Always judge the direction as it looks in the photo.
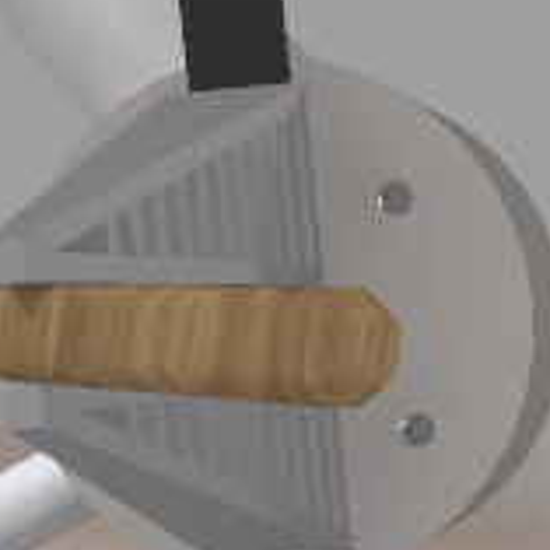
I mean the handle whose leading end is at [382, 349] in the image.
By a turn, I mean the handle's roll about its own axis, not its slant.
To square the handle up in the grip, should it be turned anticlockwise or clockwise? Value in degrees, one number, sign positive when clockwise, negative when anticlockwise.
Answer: -14
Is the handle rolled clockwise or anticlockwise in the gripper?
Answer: Clockwise
